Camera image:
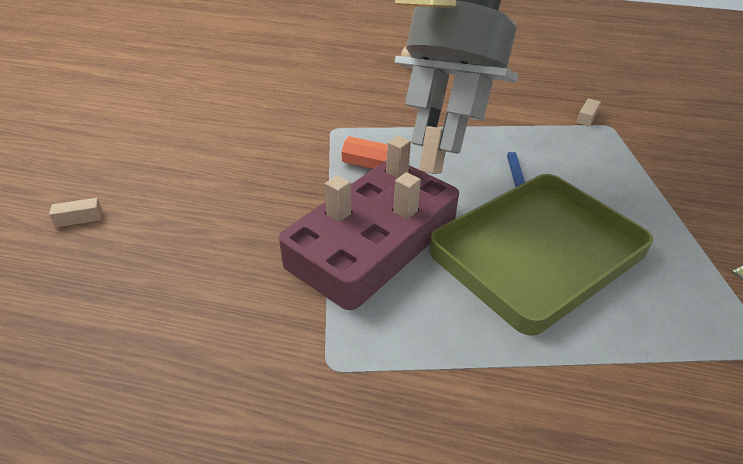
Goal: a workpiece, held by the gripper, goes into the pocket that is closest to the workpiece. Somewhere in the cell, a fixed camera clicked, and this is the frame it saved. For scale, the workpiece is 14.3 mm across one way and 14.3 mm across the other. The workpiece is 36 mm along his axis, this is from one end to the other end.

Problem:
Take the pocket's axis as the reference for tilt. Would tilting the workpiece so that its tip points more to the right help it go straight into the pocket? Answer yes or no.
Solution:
yes

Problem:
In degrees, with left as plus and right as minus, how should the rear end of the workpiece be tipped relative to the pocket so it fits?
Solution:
+4°

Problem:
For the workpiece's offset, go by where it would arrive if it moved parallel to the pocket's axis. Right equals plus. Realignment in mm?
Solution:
3.7 mm

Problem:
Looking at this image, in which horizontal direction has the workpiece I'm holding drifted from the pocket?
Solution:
To the left.

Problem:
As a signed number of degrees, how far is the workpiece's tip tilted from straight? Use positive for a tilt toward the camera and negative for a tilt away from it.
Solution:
+27°

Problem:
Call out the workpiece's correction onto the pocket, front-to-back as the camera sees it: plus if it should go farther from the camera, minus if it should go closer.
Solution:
-2.6 mm

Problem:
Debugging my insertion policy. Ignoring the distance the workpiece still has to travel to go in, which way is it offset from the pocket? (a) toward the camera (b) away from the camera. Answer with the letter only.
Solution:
b

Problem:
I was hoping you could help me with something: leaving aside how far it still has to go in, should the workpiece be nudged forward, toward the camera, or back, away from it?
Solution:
forward
